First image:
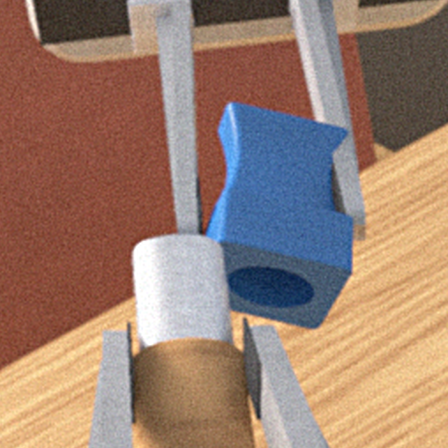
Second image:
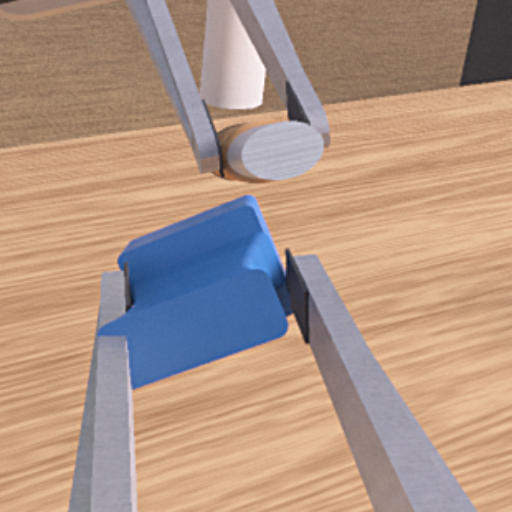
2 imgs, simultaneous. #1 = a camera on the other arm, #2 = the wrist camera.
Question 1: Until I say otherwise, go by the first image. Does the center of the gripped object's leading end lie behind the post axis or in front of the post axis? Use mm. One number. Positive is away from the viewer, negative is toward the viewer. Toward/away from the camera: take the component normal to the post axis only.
21
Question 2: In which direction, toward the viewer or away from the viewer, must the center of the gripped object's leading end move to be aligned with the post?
Toward
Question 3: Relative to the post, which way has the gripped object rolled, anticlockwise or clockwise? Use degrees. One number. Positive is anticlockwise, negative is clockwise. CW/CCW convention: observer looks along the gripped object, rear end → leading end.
11
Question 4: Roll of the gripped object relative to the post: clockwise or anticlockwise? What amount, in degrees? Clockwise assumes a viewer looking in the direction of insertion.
Anticlockwise, 11°
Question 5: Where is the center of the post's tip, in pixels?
(177, 253)
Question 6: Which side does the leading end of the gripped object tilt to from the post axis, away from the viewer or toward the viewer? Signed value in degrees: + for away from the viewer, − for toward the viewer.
-5
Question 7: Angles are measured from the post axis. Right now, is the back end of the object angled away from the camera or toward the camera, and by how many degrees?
Away from the camera, 5 degrees
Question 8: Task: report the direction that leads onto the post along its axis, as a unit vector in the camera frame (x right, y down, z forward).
[0.01, 0.82, -0.58]
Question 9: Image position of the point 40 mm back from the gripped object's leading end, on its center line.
(281, 142)
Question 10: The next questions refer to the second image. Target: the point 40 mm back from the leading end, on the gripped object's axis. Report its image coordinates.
(192, 325)
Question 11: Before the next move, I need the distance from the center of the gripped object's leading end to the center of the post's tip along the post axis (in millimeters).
4 mm
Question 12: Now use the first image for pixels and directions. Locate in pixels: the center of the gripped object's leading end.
(270, 287)
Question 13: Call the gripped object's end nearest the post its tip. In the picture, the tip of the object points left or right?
left
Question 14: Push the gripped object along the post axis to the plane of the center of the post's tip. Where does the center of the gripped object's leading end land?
(273, 306)
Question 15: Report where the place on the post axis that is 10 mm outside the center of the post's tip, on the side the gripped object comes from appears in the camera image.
(173, 208)
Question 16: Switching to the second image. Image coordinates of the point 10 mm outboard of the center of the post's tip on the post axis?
(293, 150)
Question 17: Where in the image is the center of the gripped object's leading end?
(209, 268)
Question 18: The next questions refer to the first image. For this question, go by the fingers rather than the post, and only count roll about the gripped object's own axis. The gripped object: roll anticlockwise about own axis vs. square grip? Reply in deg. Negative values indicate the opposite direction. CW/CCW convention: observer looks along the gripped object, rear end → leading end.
18
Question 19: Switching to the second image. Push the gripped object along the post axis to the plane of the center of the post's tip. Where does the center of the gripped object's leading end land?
(206, 265)
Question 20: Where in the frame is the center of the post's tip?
(282, 150)
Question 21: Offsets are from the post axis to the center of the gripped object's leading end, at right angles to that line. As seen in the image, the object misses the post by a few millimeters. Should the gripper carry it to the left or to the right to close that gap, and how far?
To the right, 14 mm
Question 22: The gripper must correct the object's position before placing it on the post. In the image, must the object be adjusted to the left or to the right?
To the right
